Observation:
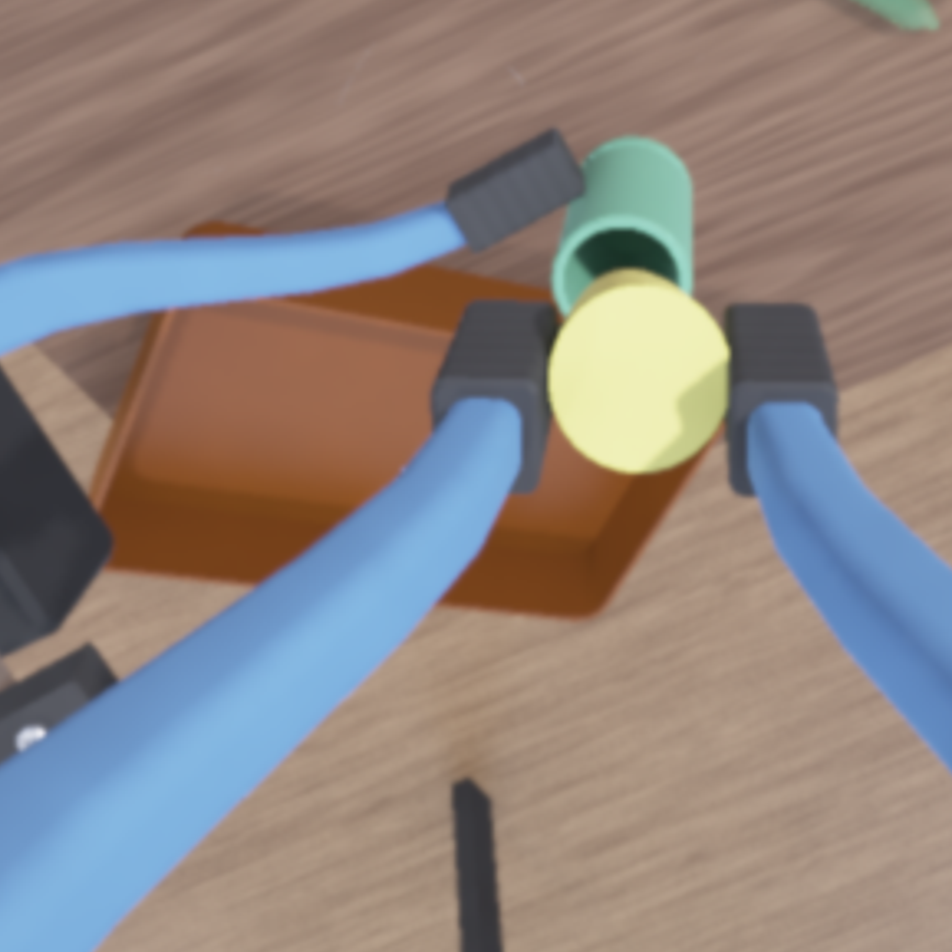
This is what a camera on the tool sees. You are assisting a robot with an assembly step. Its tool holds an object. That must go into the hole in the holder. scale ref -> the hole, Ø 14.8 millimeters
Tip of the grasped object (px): (628, 330)
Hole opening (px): (621, 282)
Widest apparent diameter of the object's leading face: 121 px
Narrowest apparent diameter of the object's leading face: 117 px
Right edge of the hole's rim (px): (680, 288)
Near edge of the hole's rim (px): (627, 226)
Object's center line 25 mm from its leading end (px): (640, 375)
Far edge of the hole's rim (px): (615, 336)
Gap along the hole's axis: 29 mm
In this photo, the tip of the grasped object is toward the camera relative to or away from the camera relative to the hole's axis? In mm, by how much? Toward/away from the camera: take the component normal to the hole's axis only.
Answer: Toward, 8 mm
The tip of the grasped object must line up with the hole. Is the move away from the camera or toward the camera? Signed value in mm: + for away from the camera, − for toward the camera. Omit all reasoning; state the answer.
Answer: 8
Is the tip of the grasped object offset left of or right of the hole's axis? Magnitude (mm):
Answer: Right, 1 mm
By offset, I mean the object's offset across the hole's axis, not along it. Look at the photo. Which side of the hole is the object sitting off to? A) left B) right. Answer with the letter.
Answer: B
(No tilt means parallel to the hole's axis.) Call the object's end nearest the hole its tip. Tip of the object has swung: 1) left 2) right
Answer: 1
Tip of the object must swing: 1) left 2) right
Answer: 2
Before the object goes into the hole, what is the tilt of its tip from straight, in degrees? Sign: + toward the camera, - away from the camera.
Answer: -19°
